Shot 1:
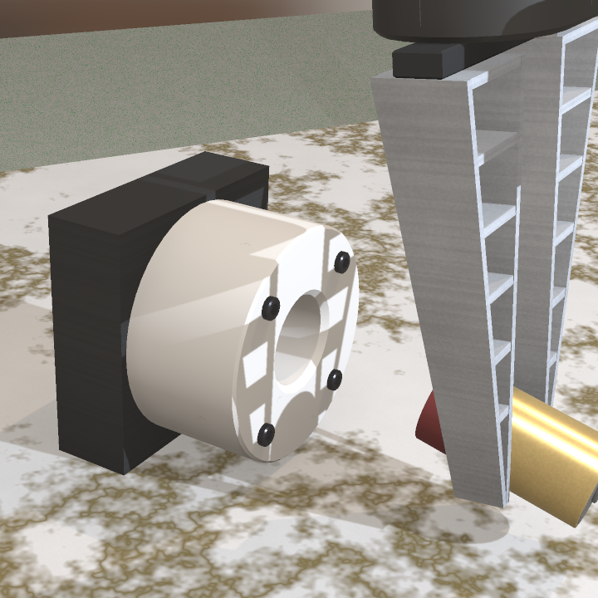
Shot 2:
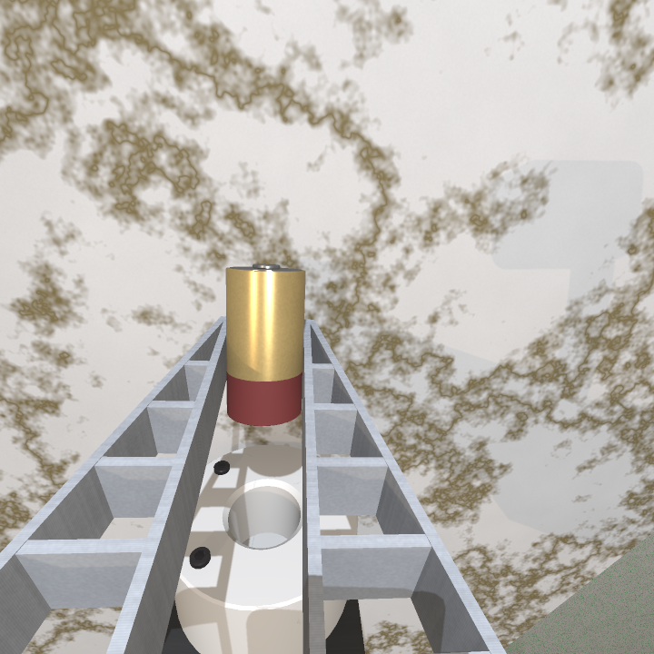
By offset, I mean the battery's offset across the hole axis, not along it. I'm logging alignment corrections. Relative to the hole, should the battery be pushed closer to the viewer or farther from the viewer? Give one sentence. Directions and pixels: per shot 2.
It should be pushed closer to the viewer.

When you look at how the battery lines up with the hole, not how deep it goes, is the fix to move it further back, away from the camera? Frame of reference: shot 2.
No

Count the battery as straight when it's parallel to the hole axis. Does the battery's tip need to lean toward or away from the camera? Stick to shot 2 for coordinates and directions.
It needs to lean away from the camera.

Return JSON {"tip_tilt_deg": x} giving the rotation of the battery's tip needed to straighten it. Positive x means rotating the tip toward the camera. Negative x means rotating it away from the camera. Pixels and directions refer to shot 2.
{"tip_tilt_deg": -14}
